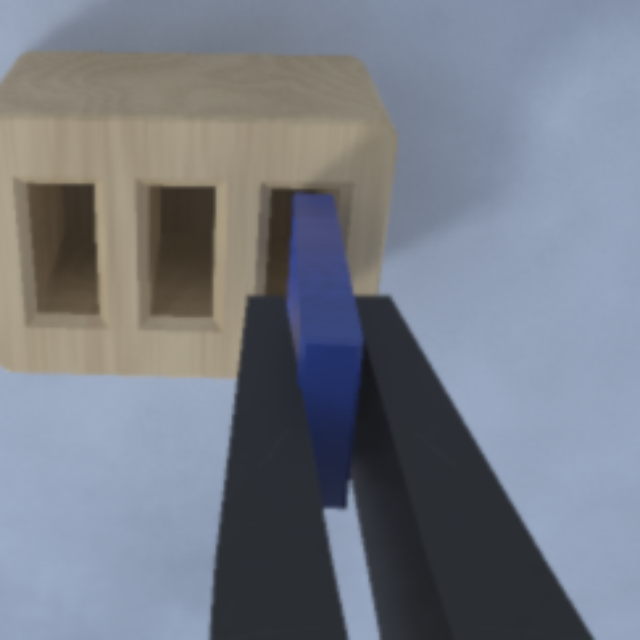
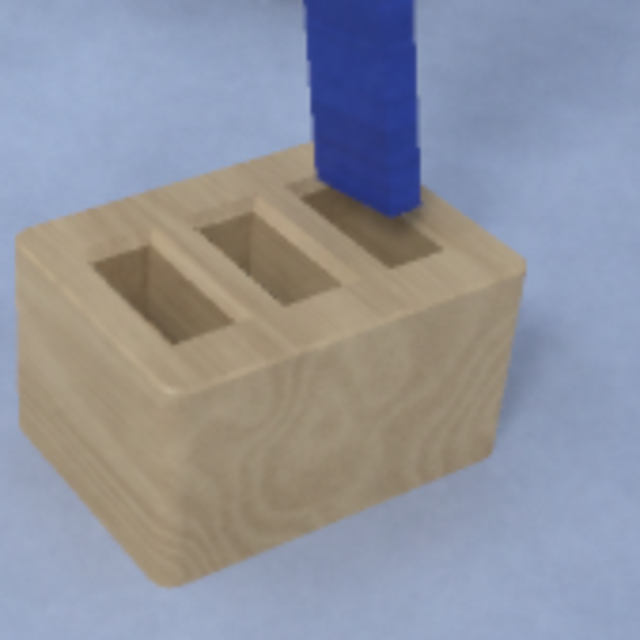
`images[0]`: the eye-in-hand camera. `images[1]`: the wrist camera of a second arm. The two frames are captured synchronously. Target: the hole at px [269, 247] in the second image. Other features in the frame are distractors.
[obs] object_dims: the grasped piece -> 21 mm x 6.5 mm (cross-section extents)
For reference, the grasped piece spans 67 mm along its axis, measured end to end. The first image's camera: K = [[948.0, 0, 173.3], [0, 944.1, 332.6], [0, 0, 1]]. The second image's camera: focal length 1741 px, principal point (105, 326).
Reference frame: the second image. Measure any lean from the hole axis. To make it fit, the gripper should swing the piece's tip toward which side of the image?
Left
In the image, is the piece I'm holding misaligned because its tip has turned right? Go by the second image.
Yes
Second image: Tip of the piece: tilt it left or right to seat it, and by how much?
Left by 9°
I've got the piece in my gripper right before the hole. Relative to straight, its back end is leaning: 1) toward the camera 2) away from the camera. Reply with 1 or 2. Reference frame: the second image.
2
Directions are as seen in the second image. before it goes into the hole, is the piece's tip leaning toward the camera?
yes
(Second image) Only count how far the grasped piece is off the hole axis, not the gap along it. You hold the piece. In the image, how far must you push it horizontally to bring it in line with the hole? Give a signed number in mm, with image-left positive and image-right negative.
+15.5 mm
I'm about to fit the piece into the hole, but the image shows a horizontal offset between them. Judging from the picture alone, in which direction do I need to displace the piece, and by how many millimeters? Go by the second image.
Left, 15.5 mm.
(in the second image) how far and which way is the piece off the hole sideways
15.5 mm right
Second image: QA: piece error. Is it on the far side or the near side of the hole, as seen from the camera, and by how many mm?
Far side, 16.4 mm
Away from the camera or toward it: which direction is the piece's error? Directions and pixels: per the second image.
Away from the camera.
